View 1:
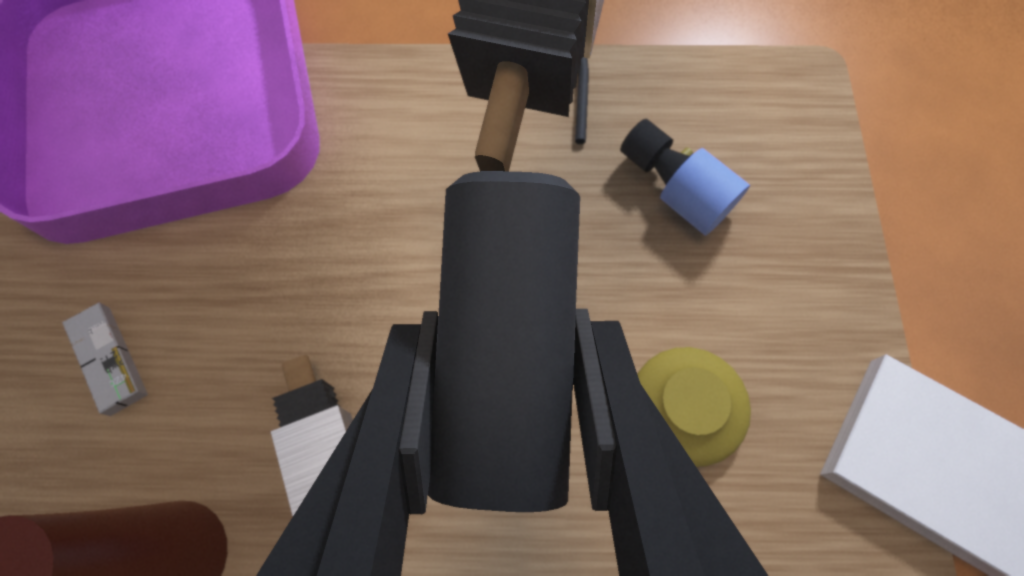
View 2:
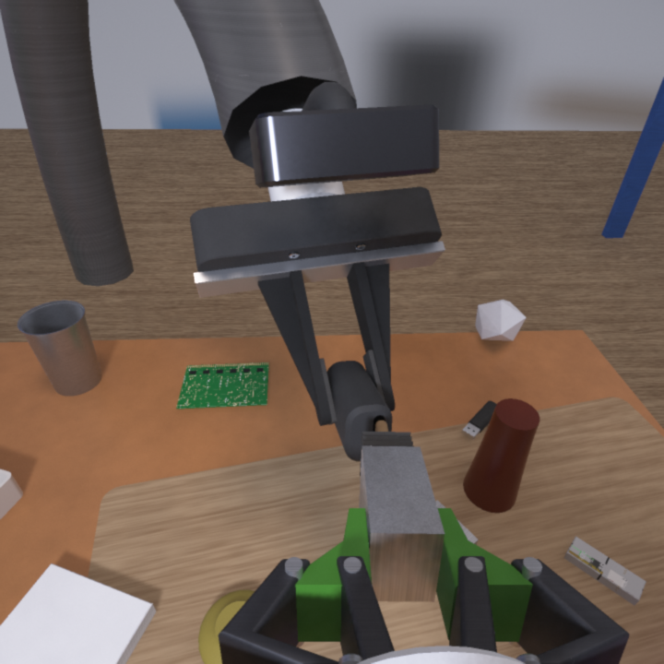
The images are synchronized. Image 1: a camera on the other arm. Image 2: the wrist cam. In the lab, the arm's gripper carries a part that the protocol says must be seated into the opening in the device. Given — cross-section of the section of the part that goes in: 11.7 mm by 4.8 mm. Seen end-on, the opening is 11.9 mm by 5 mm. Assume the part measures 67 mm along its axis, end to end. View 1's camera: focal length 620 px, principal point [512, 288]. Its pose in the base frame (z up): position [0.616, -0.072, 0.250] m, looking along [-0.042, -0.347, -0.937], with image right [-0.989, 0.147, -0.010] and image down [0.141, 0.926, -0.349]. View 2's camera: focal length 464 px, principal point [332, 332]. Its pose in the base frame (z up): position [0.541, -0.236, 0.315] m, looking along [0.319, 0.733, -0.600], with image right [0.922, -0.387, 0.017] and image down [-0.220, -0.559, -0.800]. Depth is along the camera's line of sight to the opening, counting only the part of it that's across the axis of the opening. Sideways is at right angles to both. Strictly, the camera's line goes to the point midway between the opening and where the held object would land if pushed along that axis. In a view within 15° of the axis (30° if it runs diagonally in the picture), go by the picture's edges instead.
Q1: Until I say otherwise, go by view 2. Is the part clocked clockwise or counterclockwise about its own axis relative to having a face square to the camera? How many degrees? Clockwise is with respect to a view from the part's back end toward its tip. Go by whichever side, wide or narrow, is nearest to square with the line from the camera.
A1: clockwise, 11 degrees

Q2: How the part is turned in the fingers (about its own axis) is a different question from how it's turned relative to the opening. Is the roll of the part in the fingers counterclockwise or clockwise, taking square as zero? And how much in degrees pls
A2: clockwise, 1 degree

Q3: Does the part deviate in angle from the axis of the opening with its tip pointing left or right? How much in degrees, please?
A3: right, 11 degrees

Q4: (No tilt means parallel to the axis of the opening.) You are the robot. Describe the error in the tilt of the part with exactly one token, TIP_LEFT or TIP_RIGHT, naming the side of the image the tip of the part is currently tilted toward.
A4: TIP_RIGHT
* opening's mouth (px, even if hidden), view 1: [489, 184]
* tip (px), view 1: [491, 167]
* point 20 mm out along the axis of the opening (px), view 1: [495, 63]
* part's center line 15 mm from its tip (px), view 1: [513, 80]
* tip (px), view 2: [380, 431]
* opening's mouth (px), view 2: [379, 427]
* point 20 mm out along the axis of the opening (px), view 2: [394, 455]
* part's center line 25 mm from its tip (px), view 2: [387, 471]
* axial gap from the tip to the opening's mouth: 3 mm
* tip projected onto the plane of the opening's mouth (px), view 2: [378, 427]
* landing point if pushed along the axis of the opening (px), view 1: [490, 185]

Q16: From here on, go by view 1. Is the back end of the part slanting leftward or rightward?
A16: It slants rightward.

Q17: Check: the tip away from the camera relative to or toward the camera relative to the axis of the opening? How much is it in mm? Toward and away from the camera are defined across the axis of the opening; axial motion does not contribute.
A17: 0 mm
